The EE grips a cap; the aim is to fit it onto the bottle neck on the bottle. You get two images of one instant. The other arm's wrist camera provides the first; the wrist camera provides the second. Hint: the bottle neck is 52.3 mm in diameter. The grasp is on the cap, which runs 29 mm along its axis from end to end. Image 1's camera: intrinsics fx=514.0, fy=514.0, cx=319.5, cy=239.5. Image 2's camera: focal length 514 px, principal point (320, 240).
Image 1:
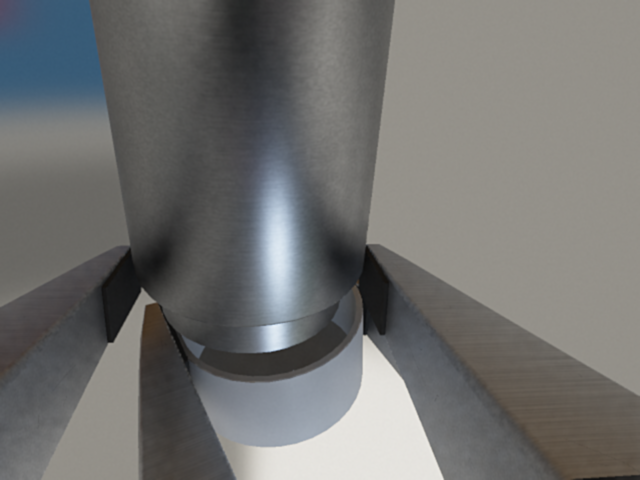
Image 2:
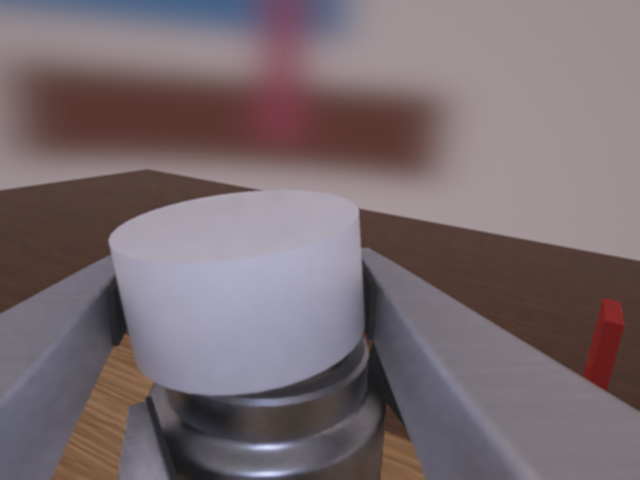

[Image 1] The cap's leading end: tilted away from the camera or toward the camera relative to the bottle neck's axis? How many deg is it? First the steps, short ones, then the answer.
Leading end at (268, 307)
20 mm back along its center line: (275, 353)
If it were straight, that would be at (268, 355)
The difference has a component of 1.7 px away from the camera
At about 2.21 px/mm, that's 1.7 / 2.21 = 0.8 mm
Its tail end leans asin(0.8 / 20) = 2° that way, so its leading end points toward the camera
So: 2° toward
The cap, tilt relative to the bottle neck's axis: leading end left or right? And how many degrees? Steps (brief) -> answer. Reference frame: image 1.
Leading end at (268, 307)
20 mm back along its center line: (275, 353)
If it were straight, that would be at (268, 355)
The difference has a component of 6.4 px right
At about 3.09 px/mm, that's 6.4 / 3.09 = 2.1 mm
Its tail end leans asin(2.1 / 20) = 6° that way, so its leading end points left
So: 6° left
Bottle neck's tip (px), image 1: (252, 293)
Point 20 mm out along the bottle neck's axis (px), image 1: (253, 342)
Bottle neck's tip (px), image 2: (268, 341)
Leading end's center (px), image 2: (251, 327)
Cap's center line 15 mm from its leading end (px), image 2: (244, 272)
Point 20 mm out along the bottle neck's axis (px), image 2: (268, 269)
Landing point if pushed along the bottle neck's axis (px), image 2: (251, 346)
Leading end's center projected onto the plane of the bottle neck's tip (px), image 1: (268, 293)
